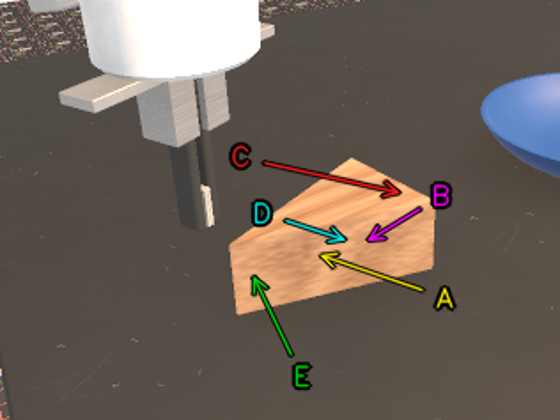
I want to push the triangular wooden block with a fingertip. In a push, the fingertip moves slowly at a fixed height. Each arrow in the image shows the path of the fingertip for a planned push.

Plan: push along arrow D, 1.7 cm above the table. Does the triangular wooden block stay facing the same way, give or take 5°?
Yes
